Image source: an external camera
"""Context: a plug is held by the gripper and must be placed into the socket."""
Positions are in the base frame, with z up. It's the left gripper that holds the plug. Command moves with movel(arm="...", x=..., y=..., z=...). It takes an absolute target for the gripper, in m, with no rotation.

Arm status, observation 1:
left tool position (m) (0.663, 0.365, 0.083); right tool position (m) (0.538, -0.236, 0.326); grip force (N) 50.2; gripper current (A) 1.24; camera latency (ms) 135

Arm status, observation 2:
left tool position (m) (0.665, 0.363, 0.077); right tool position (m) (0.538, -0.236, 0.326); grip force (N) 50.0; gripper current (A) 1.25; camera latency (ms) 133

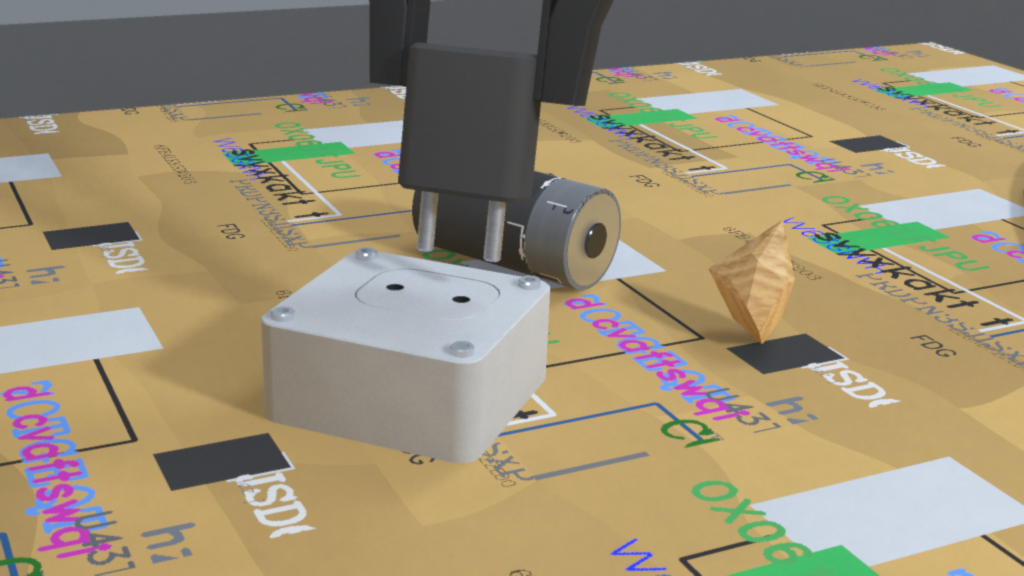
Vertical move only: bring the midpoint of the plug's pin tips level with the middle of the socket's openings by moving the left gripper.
movel(arm="left", x=0.665, y=0.363, z=0.067)

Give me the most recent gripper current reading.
1.25 A
